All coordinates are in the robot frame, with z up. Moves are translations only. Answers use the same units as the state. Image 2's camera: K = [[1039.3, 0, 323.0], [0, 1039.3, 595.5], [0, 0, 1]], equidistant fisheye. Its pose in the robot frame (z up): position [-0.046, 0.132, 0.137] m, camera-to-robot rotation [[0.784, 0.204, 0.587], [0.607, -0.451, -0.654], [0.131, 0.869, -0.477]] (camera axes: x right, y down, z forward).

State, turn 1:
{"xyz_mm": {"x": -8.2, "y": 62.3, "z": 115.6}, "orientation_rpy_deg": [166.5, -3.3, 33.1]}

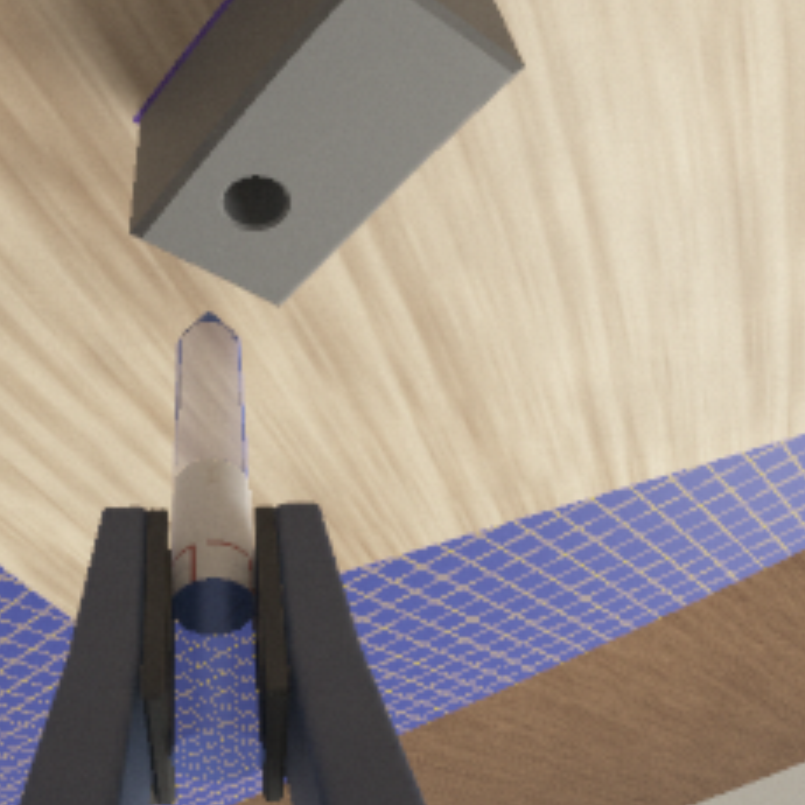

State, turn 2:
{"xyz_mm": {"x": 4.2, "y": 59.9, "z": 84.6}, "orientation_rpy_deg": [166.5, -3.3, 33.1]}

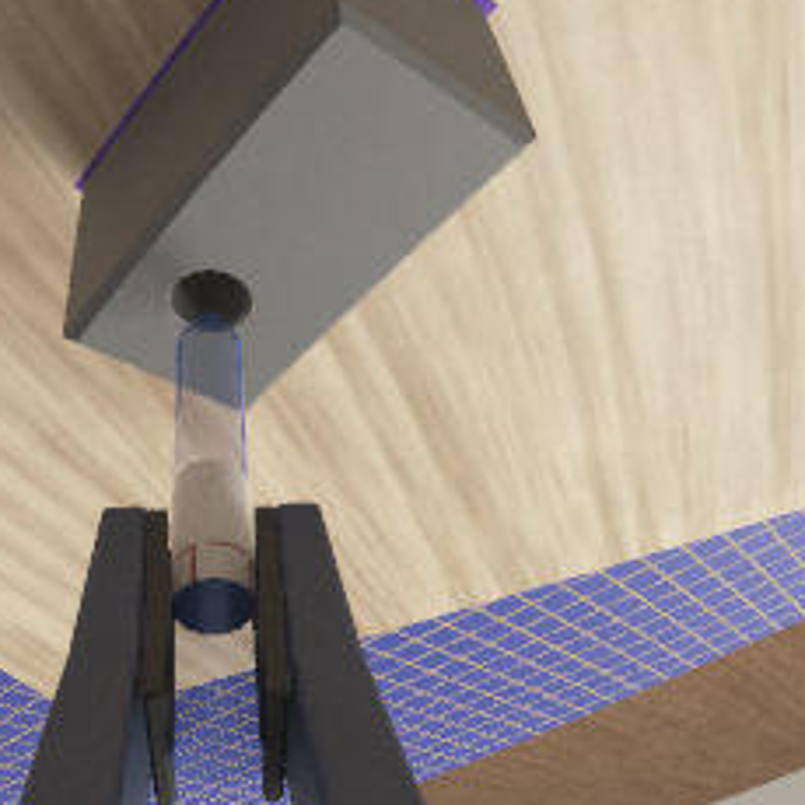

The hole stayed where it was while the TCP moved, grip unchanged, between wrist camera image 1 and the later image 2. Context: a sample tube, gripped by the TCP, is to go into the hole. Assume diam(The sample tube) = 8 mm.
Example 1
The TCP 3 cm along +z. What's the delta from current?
{"x": 0.0, "y": 0.0, "z": 30.0}
